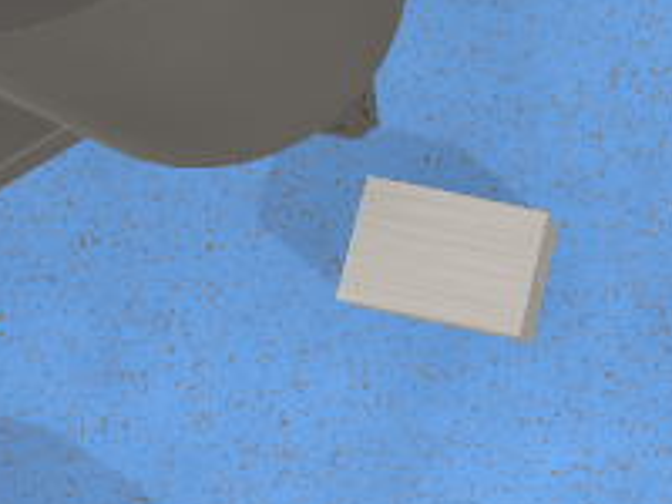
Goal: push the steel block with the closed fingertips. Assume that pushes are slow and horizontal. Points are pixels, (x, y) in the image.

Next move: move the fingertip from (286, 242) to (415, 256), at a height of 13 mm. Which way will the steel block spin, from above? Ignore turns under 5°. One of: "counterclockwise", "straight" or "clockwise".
straight

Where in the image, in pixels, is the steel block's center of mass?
(452, 262)

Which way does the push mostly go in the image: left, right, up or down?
right
